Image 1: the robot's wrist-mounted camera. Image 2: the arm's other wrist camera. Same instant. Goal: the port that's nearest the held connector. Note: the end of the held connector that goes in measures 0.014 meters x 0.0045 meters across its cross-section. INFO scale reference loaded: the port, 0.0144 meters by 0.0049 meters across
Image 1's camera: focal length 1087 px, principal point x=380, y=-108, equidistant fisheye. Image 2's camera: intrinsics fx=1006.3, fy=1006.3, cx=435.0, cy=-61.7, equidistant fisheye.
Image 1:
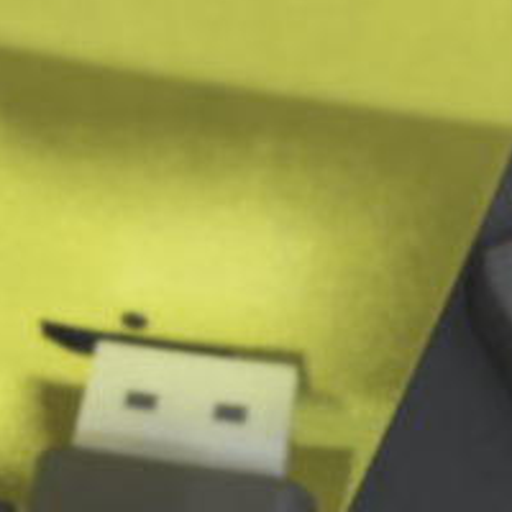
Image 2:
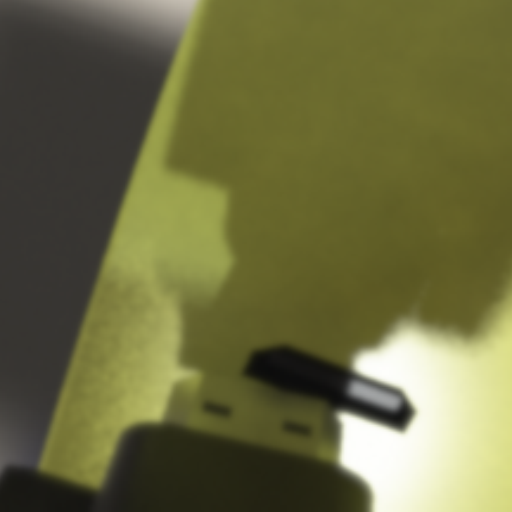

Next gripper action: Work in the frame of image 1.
Tilt the held connector's rear end 2 degrees to the right, pivoting on its tip. Twist it 8 degrees clockwise, as seen from its rear end. Move the held connector 5 mm to the left and 3 mm further from the camera. Then slide it straight in.
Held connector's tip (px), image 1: x=199, y=366
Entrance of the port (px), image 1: x=135, y=351
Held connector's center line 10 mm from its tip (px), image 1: x=174, y=494
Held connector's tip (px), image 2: x=258, y=406
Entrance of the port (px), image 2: x=333, y=386
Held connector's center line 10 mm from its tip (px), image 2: x=241, y=490
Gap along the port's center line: 2 mm
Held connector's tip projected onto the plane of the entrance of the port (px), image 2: x=263, y=391
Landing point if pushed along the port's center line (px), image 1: x=202, y=343
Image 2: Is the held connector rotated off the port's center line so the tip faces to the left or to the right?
Left
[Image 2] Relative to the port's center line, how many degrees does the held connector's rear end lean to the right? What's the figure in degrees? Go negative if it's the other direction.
2
